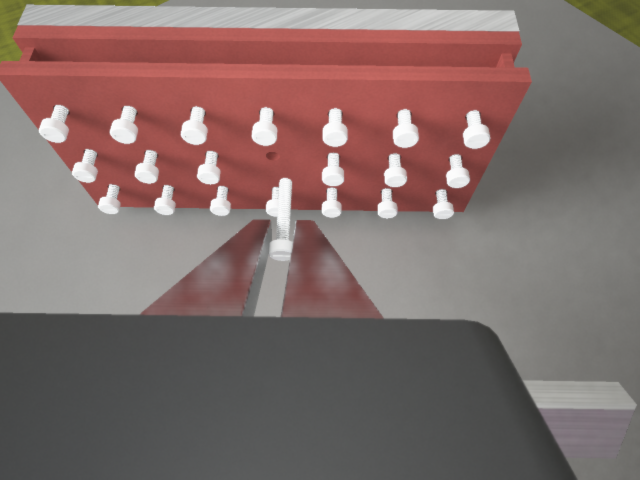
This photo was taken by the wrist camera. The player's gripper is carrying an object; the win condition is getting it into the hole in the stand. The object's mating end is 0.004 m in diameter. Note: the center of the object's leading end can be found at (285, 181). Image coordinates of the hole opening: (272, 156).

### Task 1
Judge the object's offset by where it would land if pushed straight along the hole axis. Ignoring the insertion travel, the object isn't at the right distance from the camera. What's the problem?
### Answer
It's too close to the camera.
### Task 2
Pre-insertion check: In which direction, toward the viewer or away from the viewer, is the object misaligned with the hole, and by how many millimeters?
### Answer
Toward the viewer, 14.0 mm
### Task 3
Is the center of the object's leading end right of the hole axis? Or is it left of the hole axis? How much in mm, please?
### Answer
right, 5.0 mm
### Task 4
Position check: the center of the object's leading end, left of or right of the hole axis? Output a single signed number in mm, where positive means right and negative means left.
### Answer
5.0
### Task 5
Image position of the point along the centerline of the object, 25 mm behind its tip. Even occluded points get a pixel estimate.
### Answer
(281, 253)
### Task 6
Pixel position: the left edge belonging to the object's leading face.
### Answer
(279, 181)
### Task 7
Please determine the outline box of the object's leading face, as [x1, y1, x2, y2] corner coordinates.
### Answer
[279, 178, 291, 185]
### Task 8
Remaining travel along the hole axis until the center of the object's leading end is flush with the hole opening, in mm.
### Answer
20.3 mm
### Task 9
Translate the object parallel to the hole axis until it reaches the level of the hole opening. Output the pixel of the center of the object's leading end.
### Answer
(288, 131)
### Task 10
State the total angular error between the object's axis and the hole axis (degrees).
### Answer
1°
